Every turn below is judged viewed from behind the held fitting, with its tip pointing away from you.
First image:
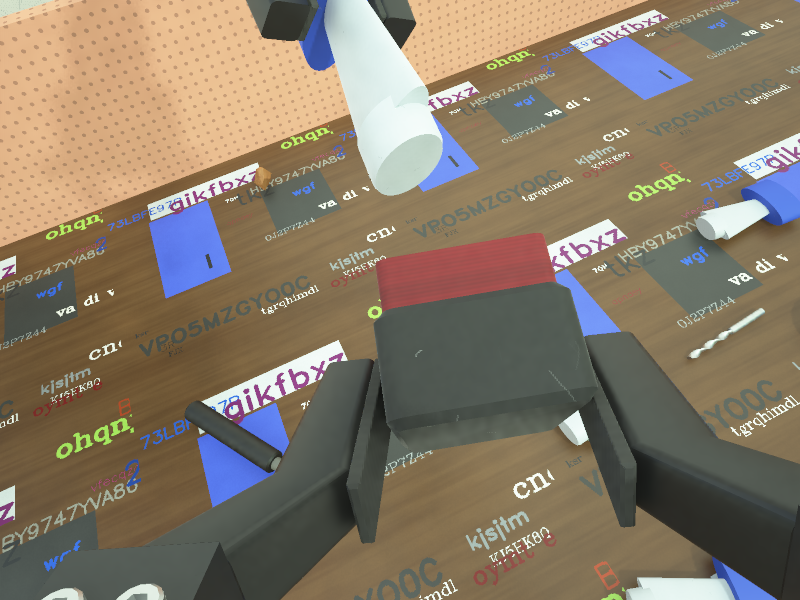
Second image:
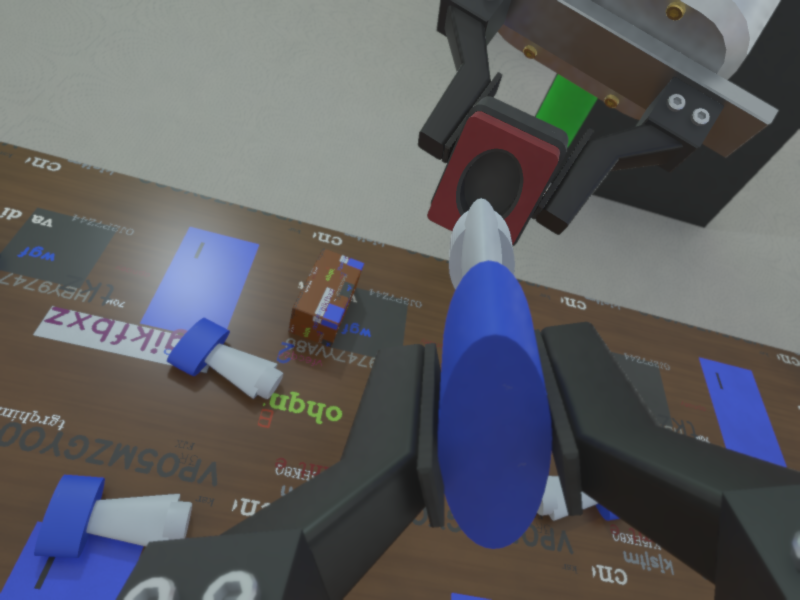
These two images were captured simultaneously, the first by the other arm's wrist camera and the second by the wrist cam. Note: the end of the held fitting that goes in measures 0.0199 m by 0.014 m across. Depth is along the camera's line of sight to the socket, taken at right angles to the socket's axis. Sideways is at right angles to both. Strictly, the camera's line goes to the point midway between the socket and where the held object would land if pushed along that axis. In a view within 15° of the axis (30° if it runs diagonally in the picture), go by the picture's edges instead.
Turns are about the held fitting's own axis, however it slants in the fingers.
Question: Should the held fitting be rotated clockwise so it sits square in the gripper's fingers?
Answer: no
